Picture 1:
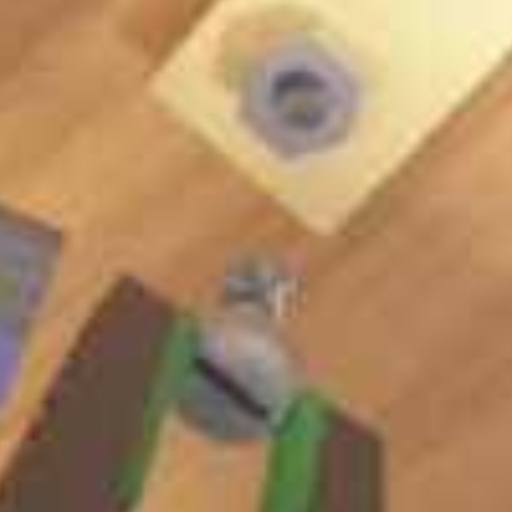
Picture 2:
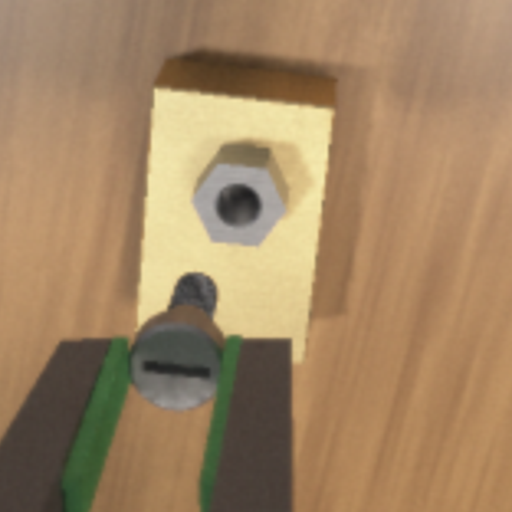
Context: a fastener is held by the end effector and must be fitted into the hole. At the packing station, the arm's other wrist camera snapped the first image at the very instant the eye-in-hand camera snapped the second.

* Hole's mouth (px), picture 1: (298, 100)
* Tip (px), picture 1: (258, 283)
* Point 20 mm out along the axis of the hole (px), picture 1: (282, 159)
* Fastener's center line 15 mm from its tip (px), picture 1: (241, 350)
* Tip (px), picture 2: (196, 291)
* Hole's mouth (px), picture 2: (238, 205)
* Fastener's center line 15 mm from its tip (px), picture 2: (183, 340)
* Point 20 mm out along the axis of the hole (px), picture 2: (228, 252)
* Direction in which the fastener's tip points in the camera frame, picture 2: [0.00, -0.35, 0.94]
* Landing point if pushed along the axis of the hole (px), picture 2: (224, 183)
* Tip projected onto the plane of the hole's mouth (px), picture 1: (296, 135)
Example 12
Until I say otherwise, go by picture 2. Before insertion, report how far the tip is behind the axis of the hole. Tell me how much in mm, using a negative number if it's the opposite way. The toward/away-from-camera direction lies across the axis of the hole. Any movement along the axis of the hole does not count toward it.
-3.0
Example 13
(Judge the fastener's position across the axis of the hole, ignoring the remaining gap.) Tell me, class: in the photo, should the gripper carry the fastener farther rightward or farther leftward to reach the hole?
It should carry it farther rightward.
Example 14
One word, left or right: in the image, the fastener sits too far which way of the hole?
left
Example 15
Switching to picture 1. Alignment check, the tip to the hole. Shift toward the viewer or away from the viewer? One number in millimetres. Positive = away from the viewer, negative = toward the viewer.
-4.2
